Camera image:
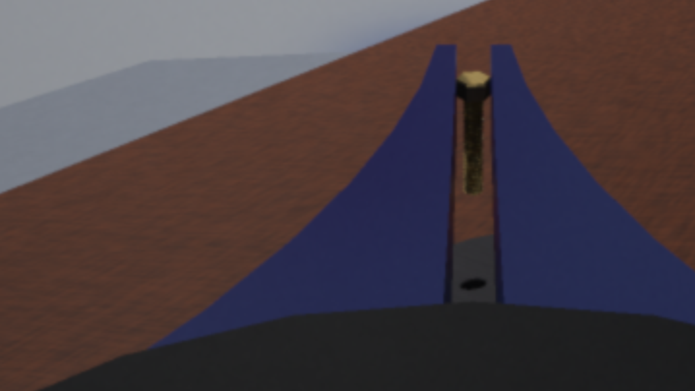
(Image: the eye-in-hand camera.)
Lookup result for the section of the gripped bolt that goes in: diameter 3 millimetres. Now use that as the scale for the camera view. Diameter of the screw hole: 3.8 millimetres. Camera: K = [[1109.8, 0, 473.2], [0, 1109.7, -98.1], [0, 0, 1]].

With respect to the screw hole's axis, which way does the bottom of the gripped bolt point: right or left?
left
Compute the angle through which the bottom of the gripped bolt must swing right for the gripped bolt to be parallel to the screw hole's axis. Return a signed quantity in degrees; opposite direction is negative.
7
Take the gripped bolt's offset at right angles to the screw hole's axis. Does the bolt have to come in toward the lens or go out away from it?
in
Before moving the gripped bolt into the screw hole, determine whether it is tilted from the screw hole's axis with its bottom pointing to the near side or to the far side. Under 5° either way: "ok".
far side
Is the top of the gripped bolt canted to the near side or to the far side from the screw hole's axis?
near side
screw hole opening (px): (473, 283)
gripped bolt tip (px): (473, 190)
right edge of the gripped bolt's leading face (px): (483, 190)
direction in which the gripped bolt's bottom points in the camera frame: [0.00, 0.97, 0.26]
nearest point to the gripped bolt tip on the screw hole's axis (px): (462, 204)
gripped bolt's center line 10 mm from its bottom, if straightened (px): (464, 123)
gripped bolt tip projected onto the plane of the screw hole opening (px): (483, 266)
